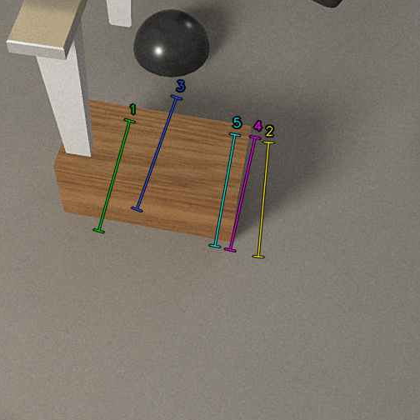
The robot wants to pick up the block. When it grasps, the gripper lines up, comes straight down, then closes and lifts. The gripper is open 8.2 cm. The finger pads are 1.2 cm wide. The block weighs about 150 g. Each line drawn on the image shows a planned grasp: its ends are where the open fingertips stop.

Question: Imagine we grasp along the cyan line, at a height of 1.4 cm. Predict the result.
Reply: It's held firmly, and lifts cleanly.
